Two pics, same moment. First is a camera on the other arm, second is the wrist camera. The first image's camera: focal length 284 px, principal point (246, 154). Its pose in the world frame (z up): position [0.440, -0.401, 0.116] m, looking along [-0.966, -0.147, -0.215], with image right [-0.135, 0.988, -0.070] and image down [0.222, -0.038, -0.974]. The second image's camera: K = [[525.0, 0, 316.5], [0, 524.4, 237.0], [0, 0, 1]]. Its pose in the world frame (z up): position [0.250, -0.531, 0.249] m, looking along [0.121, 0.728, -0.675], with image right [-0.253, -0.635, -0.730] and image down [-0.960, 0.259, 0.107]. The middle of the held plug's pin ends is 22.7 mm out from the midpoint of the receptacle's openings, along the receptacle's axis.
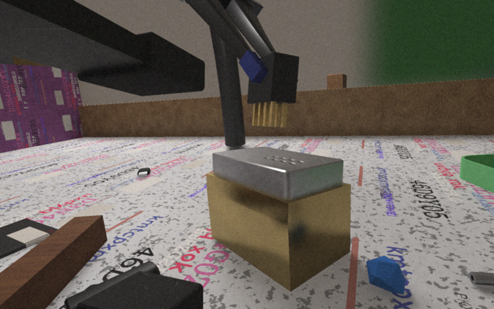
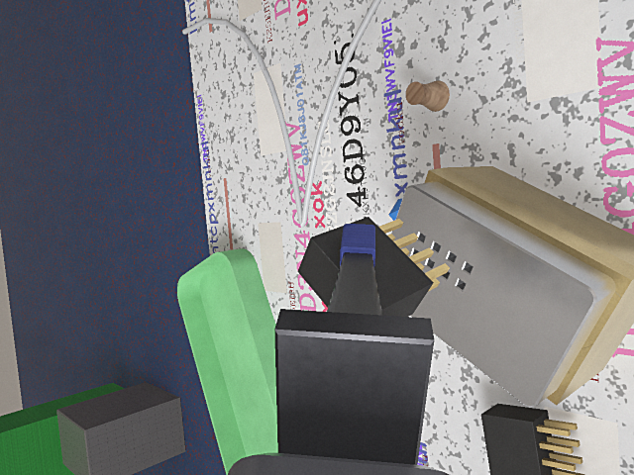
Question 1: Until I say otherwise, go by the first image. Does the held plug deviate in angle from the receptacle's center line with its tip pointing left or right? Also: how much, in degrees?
left, 4 deg
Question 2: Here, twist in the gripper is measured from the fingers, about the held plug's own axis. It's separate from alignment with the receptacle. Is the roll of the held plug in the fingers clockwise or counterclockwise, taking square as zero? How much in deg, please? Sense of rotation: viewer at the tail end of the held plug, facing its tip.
clockwise, 24 deg
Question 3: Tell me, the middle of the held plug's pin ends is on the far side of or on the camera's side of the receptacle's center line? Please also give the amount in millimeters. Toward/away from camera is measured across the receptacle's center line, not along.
camera's side, 6 mm
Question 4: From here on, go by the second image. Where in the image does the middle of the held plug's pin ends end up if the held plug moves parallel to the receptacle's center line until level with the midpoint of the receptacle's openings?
(454, 241)
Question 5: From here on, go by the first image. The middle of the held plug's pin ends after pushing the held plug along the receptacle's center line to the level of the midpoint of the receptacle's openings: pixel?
(267, 161)
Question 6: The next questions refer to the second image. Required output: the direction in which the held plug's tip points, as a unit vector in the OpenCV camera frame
[0.76, -0.28, 0.59]
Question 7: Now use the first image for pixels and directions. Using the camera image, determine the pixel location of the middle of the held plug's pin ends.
(268, 126)
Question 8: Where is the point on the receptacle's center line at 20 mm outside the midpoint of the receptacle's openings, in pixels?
(283, 129)
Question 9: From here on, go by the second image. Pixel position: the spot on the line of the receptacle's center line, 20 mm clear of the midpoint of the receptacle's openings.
(408, 271)
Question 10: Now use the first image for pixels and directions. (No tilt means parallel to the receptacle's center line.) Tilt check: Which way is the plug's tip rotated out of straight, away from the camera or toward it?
The tip is rotated 5° toward the camera.
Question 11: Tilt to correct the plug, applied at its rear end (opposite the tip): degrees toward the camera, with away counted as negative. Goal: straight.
5°
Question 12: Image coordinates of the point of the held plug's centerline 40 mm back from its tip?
(272, 62)
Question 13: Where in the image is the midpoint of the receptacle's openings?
(282, 159)
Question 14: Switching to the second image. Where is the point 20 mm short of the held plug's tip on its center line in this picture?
(380, 269)
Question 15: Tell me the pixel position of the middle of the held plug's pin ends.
(418, 252)
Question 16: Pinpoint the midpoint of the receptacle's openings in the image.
(440, 260)
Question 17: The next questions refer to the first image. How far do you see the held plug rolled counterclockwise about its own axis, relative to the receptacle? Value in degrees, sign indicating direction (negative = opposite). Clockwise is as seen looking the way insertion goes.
-14
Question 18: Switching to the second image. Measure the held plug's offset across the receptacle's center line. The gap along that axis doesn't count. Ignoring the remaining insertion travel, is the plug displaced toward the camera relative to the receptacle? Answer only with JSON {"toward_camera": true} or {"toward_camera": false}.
{"toward_camera": true}
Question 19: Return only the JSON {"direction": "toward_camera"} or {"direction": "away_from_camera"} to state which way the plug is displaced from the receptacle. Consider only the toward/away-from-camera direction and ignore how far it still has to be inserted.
{"direction": "toward_camera"}
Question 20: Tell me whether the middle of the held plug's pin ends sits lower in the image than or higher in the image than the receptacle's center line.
higher
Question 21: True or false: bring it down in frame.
True
